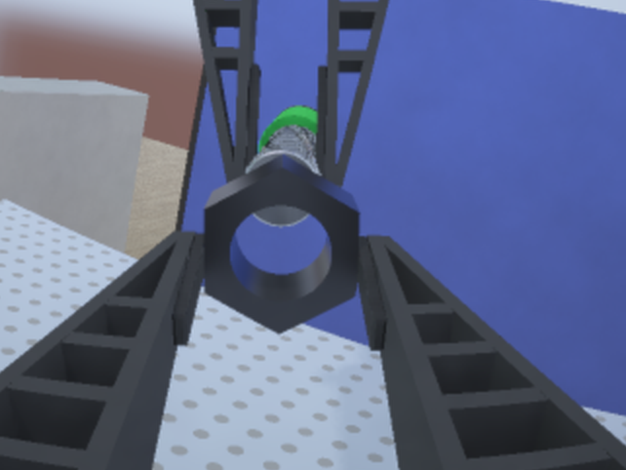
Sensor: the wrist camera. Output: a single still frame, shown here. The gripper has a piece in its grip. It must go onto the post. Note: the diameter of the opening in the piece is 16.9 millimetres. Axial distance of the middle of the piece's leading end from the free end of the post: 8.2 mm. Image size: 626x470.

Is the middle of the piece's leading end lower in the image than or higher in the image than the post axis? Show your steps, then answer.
Leading end at [281, 231], post at [280, 189]
Gap along the axis ≈ 8.2 mm
Pushed straight on, it lands at [283, 221]
Its miss has a component of 32.3 px toward the bottom of the picture
Scale that way ≈ 4.95 px/mm
Offset = 32.3 / 4.95 = 6.5 mm
Final answer: Lower
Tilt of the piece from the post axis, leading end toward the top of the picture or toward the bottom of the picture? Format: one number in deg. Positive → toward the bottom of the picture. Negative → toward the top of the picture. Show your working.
Leading end at [281, 231]
10 mm back along its center line: [281, 248]
If it were straight, that would be at [277, 245]
The difference has a component of 2.4 px toward the bottom of the picture
At about 5.6 px/mm, that's 2.4 / 5.6 = 0.4 mm
Its rear end leans asin(0.4 / 10) = 2° that way, so its leading end points toward the top of the picture
Final answer: -2
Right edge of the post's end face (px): [317, 189]
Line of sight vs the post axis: 11 degrees
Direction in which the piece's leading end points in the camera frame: [0.00, -0.04, 1.00]
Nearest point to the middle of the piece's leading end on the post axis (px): [278, 197]
